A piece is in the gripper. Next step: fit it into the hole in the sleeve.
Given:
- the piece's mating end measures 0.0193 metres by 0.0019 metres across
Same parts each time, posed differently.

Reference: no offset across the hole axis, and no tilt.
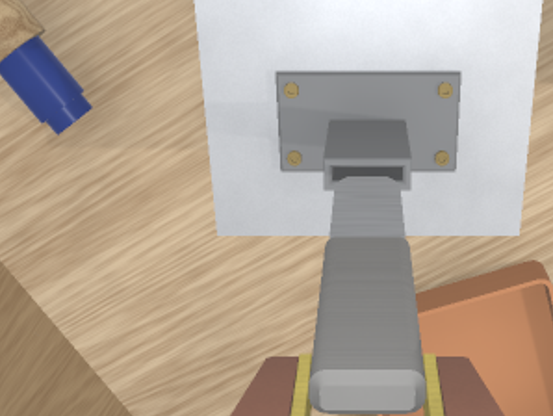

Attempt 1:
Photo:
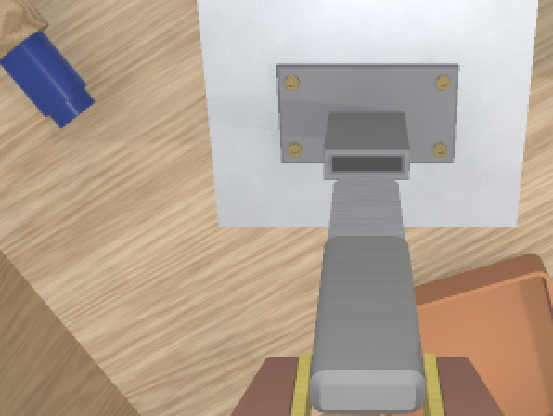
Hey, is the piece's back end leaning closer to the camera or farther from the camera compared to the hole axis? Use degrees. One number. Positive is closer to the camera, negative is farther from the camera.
0
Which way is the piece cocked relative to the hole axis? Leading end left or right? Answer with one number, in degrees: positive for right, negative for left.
0
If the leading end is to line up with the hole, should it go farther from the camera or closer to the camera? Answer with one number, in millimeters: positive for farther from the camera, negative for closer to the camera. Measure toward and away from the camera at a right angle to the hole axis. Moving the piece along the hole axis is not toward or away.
-1.1
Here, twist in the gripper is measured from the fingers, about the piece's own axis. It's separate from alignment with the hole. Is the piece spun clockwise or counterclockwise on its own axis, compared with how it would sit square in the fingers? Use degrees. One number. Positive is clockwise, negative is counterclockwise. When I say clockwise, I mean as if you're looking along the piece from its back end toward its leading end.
0
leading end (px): (365, 177)
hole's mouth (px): (366, 165)
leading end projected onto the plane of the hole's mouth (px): (365, 168)
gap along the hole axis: 9.4 mm

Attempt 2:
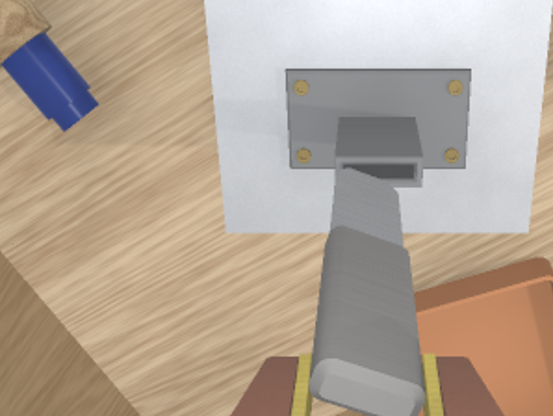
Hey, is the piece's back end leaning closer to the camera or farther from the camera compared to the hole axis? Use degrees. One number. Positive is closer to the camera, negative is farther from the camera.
0
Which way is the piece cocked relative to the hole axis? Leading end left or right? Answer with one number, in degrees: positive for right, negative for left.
0
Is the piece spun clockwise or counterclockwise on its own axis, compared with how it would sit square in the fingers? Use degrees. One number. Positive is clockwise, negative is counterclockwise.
21
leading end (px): (367, 175)
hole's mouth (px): (378, 172)
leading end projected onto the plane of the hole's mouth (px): (367, 173)
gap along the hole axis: 2.9 mm

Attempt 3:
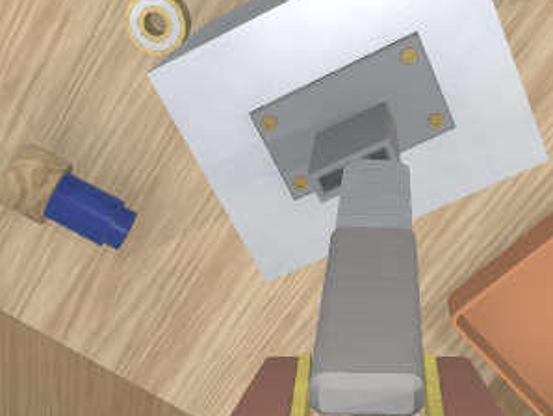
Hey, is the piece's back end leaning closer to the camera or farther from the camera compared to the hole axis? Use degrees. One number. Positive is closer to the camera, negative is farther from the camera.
-3
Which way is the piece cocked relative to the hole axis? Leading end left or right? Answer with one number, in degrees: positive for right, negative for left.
1
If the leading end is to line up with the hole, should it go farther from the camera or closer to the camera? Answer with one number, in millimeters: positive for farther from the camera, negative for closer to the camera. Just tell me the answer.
3.5
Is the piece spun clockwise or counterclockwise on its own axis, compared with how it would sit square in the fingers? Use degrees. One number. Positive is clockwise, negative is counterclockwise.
0
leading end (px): (377, 160)
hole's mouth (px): (354, 171)
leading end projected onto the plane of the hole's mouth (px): (377, 160)
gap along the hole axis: 0.3 mm

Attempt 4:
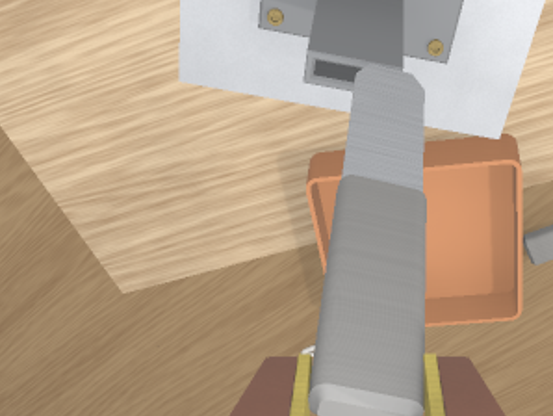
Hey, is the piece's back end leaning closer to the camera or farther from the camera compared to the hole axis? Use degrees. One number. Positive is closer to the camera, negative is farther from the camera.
-2
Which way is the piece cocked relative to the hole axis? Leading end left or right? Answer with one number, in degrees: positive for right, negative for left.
1
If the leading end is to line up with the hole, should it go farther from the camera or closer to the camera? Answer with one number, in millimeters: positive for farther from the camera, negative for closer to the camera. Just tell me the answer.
3.0
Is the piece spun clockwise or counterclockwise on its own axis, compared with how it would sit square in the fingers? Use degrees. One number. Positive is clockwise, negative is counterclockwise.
13
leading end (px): (390, 70)
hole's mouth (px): (352, 76)
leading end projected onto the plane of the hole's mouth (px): (391, 68)
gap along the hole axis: 0.9 mm
